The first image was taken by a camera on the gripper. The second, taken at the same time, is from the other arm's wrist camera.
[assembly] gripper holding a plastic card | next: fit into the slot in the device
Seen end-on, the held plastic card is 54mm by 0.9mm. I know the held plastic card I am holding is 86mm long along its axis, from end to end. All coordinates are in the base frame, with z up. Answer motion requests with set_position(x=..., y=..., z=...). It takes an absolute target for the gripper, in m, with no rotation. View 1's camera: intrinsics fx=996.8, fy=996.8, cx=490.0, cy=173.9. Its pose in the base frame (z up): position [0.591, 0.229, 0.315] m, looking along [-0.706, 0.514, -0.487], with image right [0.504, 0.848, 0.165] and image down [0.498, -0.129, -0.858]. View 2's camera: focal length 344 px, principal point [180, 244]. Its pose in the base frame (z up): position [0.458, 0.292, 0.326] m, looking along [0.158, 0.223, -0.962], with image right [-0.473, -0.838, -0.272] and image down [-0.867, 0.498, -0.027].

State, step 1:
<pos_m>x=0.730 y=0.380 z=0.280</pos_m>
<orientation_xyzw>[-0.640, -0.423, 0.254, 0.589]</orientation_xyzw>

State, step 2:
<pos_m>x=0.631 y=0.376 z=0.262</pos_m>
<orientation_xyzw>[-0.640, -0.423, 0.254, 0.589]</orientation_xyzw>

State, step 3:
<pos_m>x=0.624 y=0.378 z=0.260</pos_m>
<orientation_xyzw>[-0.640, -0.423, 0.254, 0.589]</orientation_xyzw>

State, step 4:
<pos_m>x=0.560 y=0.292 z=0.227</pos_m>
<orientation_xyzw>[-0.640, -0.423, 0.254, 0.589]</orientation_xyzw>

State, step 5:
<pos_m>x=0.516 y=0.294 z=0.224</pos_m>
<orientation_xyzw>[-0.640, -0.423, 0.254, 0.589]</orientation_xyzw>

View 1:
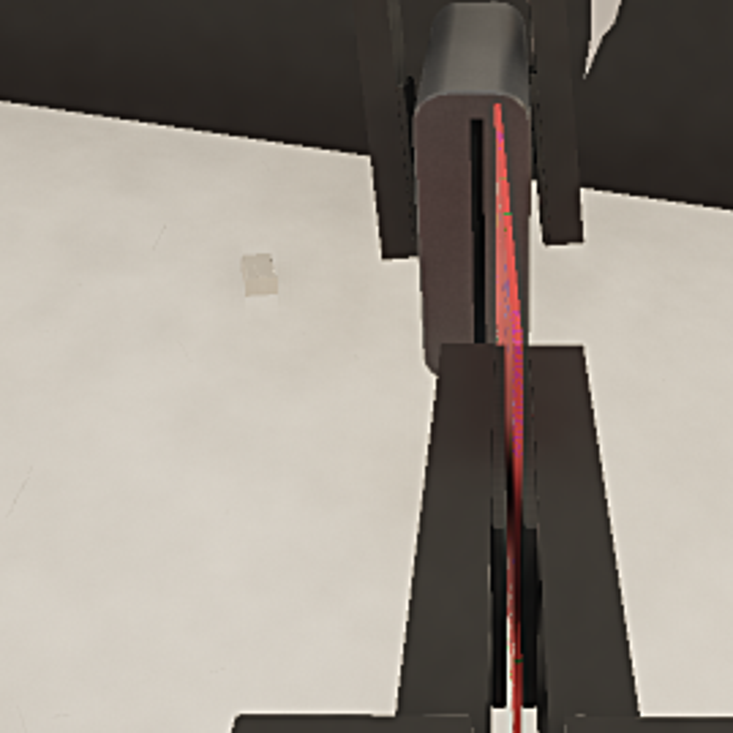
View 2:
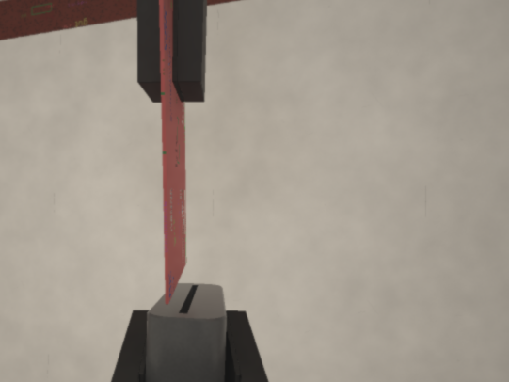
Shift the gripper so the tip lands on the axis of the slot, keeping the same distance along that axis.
set_position(x=0.515, y=0.291, z=0.218)
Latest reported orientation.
[-0.640, -0.423, 0.254, 0.589]
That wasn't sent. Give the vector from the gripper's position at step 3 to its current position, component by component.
x=-0.108 y=-0.084 z=-0.036
